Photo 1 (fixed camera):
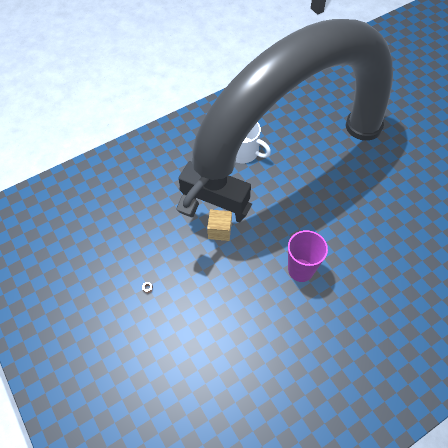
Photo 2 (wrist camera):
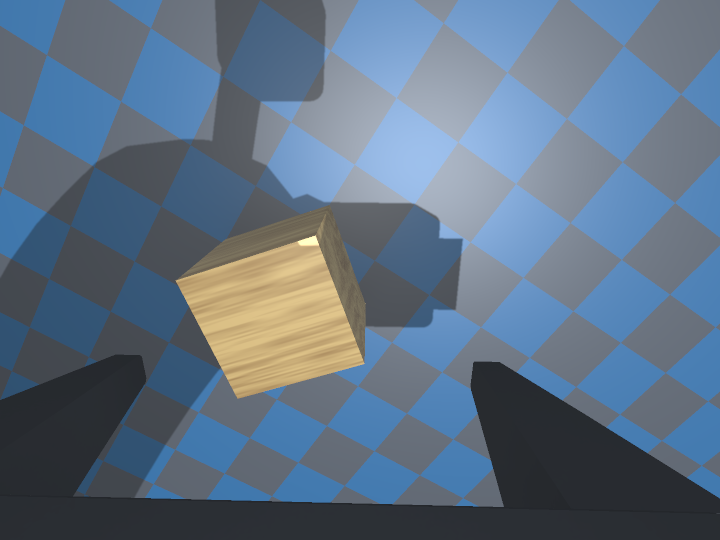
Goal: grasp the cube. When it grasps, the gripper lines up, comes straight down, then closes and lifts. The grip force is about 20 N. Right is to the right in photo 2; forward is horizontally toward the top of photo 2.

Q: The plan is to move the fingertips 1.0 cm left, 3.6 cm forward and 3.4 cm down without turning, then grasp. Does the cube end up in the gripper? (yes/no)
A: no
